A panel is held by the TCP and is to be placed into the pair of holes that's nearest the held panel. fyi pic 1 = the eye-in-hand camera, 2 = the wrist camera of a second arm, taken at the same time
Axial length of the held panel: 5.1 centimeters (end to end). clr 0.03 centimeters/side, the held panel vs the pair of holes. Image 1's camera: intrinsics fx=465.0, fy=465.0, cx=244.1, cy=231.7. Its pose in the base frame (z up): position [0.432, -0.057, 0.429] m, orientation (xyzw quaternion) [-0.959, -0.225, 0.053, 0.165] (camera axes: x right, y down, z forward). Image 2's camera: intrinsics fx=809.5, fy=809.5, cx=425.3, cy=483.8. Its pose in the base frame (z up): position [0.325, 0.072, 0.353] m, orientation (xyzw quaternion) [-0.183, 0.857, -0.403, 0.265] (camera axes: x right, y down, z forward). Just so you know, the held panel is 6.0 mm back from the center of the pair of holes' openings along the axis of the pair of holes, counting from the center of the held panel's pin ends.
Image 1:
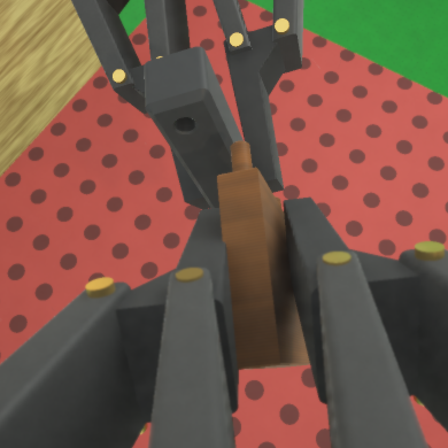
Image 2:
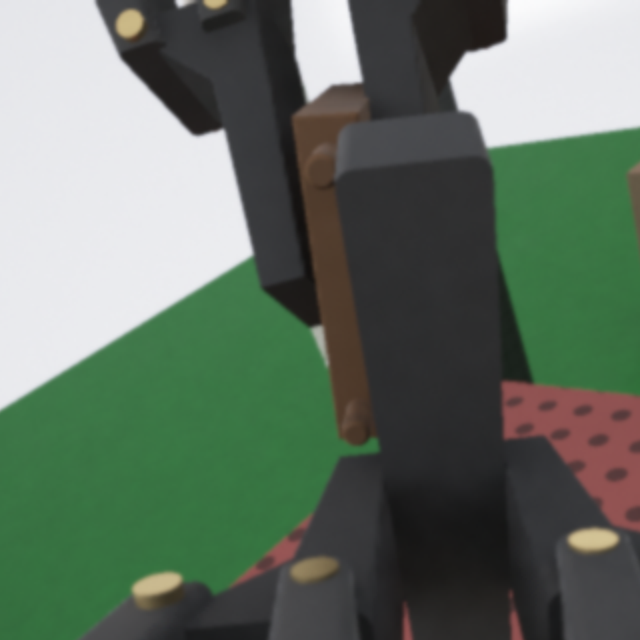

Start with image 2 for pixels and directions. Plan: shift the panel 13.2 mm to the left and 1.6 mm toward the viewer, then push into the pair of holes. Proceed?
Not yet. That move goes the wrong way. Swing the panel's rear end 5° to the left and 10° toward the viewer, pivoting on its leading end. Shift the panel 13.2 mm to the right and 1.6 mm toward the viewer. Then push it straight in.
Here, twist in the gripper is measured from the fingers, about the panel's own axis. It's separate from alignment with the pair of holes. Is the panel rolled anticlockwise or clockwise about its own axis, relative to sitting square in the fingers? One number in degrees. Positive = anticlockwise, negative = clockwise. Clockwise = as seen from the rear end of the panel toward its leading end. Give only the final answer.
11
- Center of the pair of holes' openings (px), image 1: [210, 169]
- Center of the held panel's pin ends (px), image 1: [258, 175]
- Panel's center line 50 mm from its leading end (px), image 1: [281, 363]
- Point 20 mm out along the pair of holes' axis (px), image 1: [217, 230]
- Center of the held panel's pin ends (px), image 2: [339, 315]
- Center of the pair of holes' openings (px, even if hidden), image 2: [434, 325]
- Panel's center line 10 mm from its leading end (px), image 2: [347, 292]
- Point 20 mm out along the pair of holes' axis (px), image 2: [426, 259]
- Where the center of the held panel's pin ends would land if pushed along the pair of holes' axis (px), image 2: [338, 337]
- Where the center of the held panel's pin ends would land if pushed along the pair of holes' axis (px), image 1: [255, 157]
